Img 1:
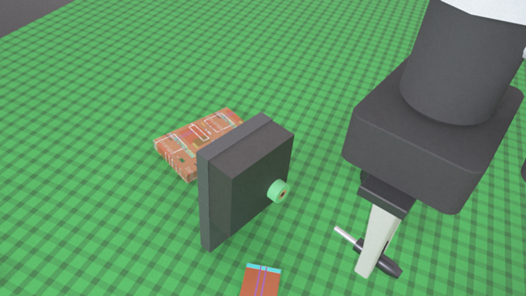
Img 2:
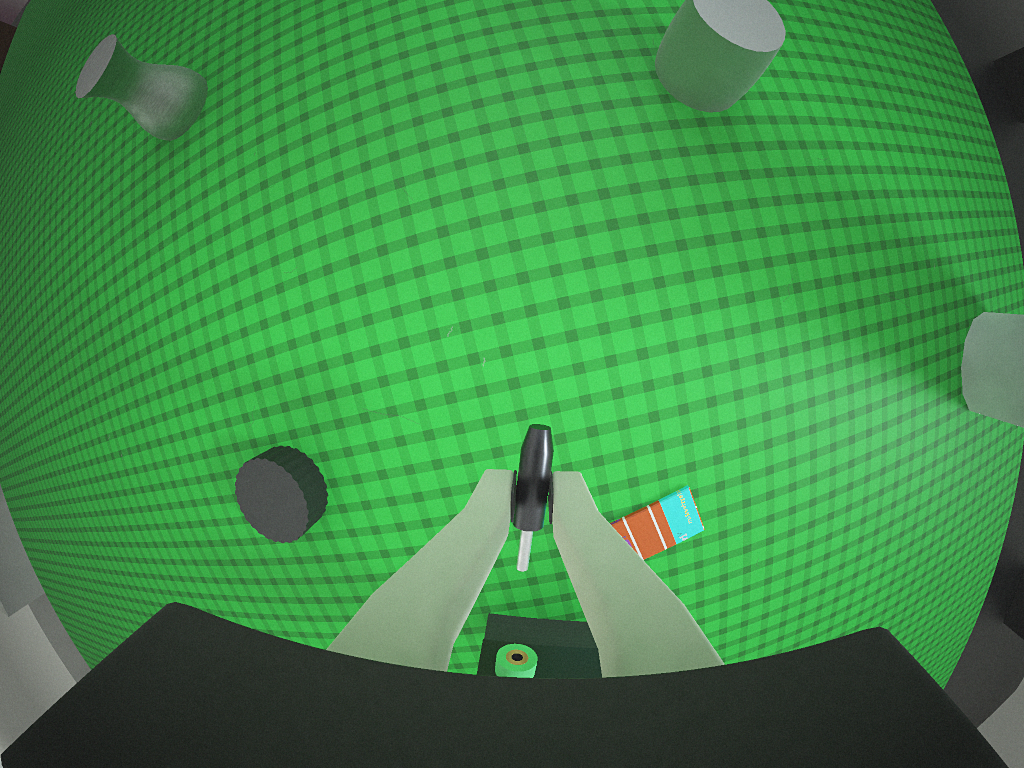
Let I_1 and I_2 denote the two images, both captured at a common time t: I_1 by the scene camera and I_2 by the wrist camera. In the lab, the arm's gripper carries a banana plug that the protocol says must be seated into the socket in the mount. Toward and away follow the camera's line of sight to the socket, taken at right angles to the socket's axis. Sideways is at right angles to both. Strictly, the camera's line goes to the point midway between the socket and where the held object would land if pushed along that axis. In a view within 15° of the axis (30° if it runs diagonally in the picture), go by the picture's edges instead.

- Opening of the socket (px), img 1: [282, 194]
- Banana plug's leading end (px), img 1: [334, 227]
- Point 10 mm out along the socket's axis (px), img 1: [293, 202]
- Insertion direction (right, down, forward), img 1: [-0.73, -0.50, 0.45]
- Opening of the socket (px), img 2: [517, 657]
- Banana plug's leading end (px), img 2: [521, 569]
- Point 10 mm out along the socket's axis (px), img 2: [519, 640]
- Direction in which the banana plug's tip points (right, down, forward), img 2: [-0.10, 0.98, 0.16]
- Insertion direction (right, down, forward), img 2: [-0.10, 0.98, 0.16]
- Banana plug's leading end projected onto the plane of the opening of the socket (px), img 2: [509, 657]
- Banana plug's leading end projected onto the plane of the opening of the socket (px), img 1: [285, 191]

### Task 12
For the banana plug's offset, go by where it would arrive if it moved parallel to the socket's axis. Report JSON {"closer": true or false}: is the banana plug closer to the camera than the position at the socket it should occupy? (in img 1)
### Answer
{"closer": false}

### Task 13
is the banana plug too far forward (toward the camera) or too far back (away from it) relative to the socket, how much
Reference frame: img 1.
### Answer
too far back, 1.4 mm
